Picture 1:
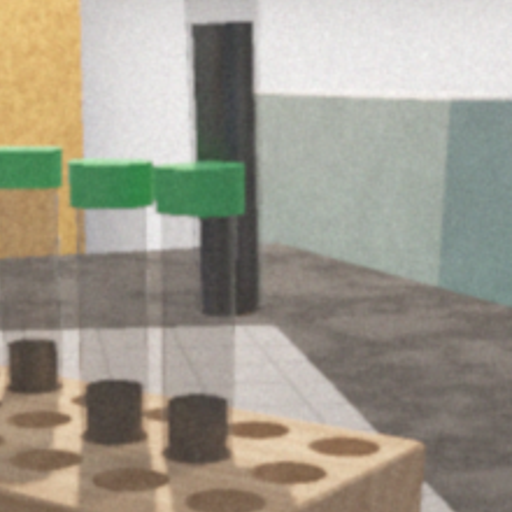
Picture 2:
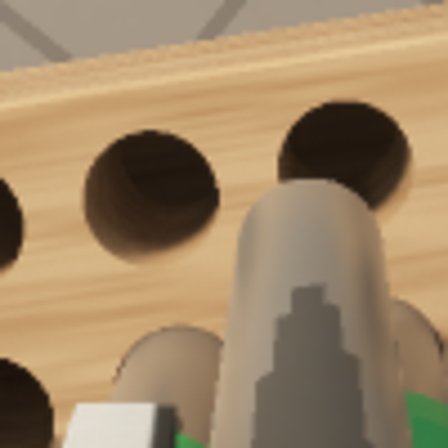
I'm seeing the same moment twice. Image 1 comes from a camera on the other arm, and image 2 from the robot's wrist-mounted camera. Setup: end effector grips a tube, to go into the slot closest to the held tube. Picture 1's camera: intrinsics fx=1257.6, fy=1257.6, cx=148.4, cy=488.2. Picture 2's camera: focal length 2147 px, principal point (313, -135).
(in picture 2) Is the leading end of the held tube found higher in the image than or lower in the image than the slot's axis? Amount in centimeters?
0.49 cm lower

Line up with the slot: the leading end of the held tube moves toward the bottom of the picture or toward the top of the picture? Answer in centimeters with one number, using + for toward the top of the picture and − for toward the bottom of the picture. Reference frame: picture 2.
0.49

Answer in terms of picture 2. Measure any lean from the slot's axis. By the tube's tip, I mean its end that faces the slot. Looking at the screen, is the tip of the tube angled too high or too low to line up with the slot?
Too high

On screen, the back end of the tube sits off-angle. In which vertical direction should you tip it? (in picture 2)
Up

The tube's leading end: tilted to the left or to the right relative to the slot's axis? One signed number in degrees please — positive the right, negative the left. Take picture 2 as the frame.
0
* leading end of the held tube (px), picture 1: (230, 310)
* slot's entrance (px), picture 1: (255, 429)
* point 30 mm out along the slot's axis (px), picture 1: (258, 308)
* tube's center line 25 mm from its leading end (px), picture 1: (227, 203)
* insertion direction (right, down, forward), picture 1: [0.01, 0.95, 0.32]
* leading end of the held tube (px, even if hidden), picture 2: (309, 248)
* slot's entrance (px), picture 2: (345, 168)
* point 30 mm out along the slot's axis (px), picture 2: (350, 204)
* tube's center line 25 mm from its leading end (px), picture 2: (310, 308)
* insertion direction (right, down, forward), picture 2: [0.00, 0.01, 1.00]
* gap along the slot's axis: 2.96 cm
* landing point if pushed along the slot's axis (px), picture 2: (310, 207)
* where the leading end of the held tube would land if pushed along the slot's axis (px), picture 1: (228, 430)

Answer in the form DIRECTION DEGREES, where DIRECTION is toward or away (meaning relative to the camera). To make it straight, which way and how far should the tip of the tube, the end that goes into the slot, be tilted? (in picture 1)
toward 3

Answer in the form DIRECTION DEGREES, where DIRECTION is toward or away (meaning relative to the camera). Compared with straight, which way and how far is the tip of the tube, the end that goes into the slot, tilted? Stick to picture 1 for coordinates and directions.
away 3
